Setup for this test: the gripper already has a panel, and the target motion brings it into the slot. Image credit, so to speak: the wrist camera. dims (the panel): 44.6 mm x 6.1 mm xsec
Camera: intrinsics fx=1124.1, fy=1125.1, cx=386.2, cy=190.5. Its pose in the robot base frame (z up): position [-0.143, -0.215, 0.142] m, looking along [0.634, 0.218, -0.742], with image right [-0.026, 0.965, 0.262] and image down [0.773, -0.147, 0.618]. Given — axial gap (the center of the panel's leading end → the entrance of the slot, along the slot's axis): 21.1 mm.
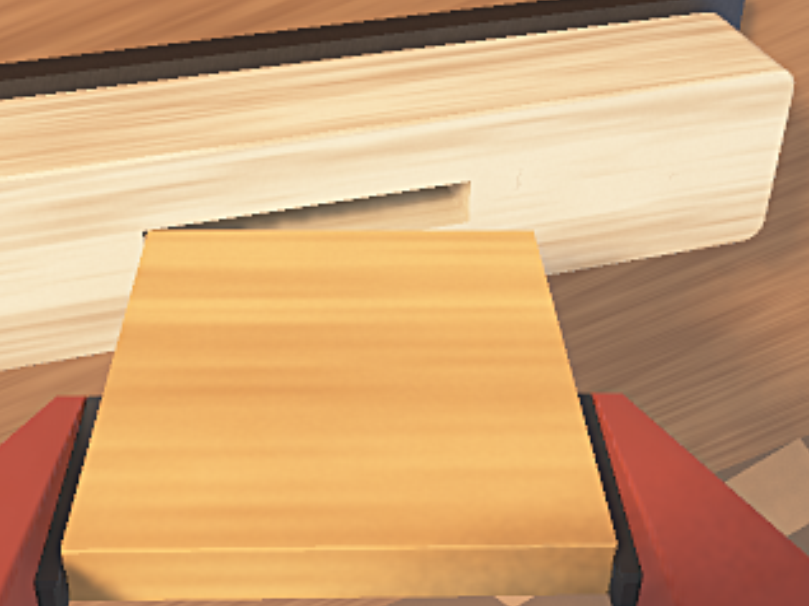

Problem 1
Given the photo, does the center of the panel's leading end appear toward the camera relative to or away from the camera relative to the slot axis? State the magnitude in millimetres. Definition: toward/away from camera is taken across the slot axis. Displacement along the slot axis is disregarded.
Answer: toward, 10.7 mm

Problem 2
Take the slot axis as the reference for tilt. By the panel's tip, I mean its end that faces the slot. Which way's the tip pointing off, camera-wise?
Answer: Away from the camera.

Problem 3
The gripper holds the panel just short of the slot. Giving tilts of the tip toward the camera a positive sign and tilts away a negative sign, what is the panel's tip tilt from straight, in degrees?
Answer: -6.1°
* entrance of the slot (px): (312, 226)
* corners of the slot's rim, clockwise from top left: (142, 231), (470, 181), (468, 222), (148, 274)

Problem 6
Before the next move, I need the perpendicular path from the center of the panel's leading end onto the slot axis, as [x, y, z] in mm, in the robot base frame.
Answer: [10.9, 0.6, 1.2]
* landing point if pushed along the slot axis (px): (305, 159)

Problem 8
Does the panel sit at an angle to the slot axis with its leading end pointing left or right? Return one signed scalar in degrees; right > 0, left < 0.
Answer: 12.1
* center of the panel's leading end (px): (342, 251)

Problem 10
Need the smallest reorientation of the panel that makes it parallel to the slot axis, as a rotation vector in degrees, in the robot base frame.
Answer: [-13, 3, -1]
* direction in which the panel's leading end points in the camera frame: [-0.03, -0.51, 0.86]
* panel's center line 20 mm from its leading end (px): (341, 360)

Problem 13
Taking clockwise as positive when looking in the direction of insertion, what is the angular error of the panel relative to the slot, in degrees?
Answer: 1.8°

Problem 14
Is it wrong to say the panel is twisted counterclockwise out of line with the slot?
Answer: Yes
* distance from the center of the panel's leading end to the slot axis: 11.0 mm
